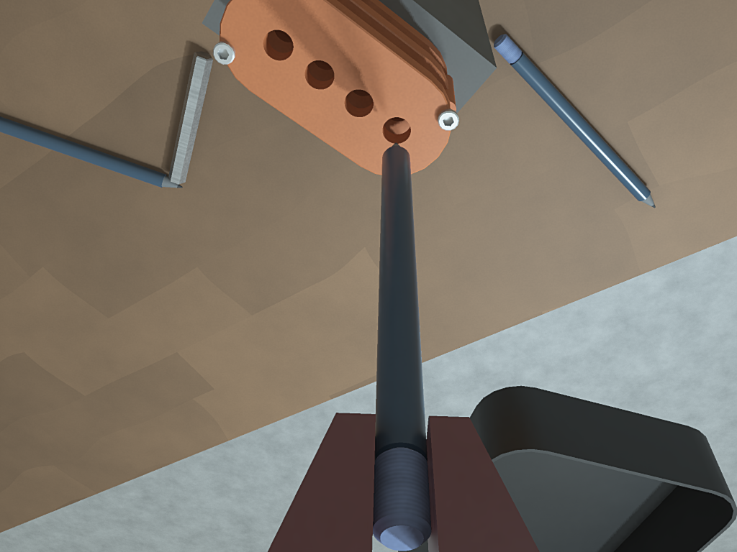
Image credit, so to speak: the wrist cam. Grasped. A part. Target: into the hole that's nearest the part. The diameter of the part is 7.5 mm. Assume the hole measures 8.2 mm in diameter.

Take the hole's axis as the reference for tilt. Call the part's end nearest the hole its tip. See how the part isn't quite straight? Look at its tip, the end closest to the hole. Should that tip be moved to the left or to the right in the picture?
Right
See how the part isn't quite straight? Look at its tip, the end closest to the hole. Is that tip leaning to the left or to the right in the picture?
Left
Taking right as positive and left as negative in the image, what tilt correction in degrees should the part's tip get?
2.1°
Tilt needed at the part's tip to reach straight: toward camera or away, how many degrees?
Toward, 1.9°
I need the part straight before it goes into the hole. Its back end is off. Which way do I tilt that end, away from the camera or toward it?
Away from the camera.
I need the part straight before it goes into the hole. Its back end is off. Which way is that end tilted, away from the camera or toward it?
Toward the camera.
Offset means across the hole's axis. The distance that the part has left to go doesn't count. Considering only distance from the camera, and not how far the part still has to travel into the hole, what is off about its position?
It is too far from the camera
